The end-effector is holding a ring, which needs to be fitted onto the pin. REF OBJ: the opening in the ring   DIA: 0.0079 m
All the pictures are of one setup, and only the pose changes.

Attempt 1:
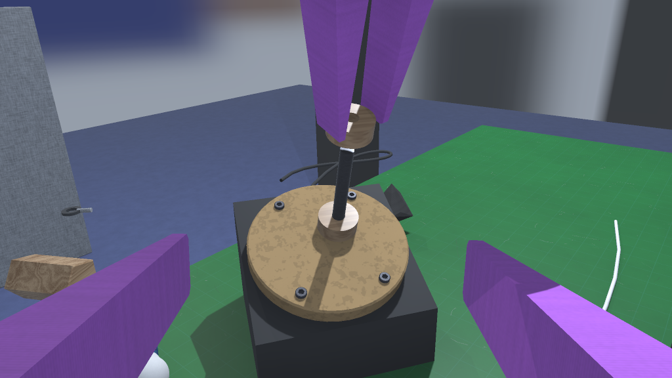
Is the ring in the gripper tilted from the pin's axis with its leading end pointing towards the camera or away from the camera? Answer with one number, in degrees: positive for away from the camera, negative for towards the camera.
0

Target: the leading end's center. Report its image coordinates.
(349, 133)

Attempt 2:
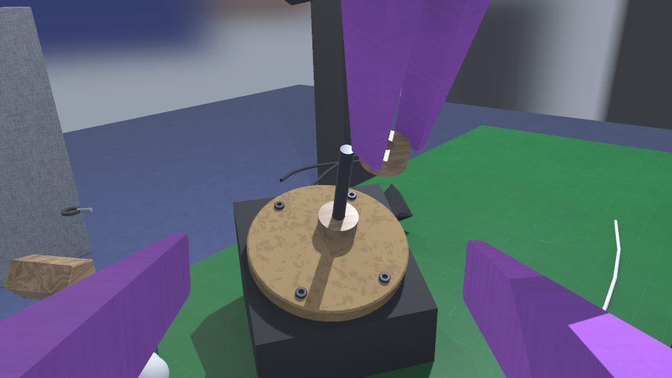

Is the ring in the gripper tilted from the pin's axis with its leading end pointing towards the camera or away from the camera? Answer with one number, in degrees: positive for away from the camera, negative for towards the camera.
0

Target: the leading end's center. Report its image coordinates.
(383, 160)

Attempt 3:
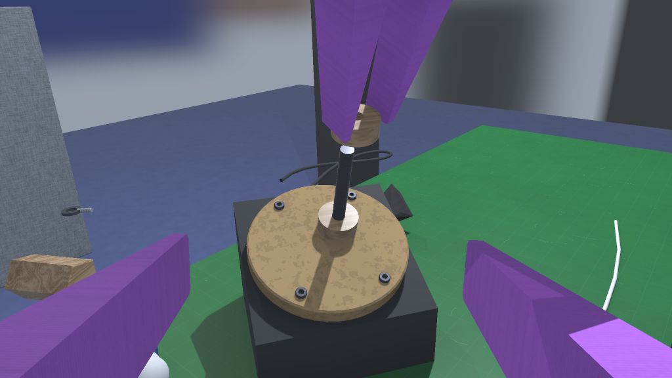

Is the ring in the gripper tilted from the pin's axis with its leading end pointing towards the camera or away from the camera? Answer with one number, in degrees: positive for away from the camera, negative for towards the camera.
-4

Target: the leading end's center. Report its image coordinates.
(354, 133)

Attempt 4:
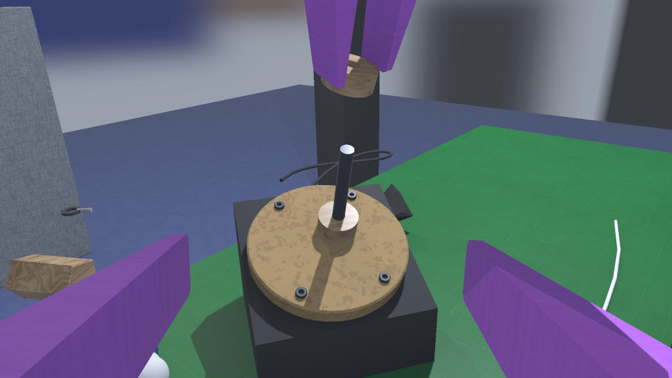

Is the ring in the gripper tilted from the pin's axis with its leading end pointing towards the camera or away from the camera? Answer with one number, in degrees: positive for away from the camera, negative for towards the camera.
-9

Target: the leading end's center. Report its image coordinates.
(347, 85)

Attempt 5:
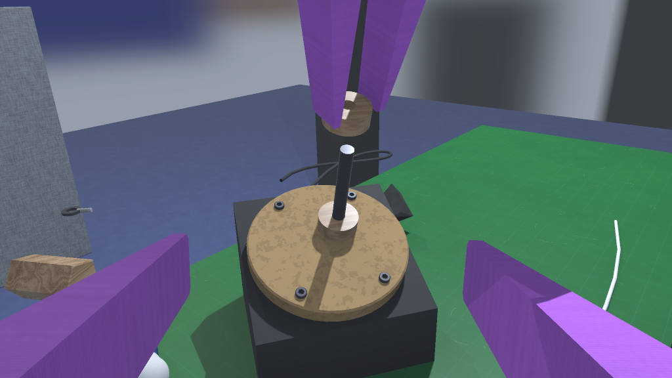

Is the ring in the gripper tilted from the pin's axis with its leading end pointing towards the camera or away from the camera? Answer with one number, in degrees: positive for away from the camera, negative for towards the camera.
0

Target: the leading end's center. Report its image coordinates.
(345, 121)

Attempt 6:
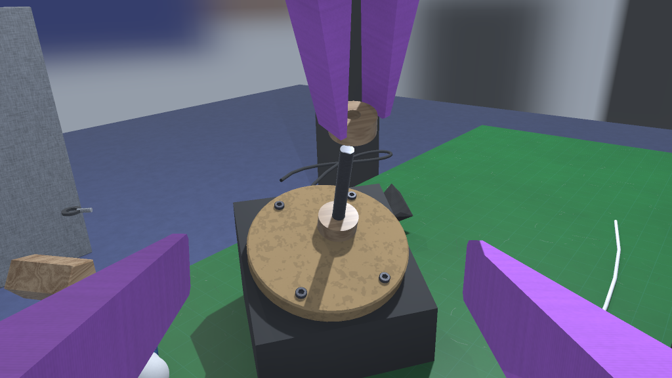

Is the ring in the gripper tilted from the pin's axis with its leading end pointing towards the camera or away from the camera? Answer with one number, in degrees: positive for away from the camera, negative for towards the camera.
0

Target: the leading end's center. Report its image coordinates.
(352, 131)

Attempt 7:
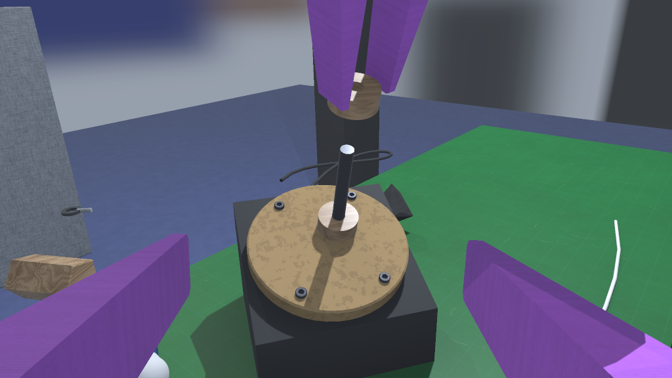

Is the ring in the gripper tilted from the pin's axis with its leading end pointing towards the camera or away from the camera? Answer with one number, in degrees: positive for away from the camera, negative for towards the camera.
0

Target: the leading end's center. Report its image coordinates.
(353, 105)

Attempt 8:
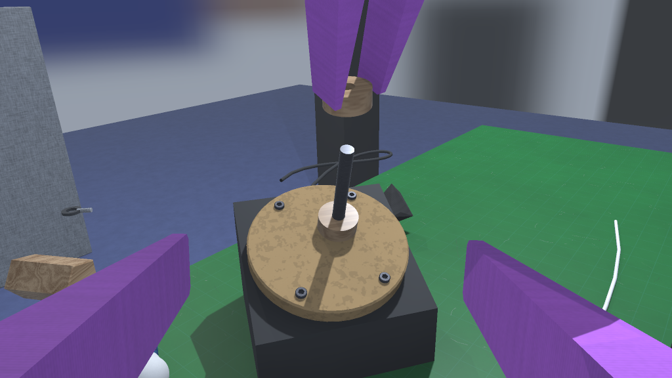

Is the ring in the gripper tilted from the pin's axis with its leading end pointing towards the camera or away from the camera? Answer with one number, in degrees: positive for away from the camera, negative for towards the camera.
-8

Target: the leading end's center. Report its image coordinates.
(347, 105)
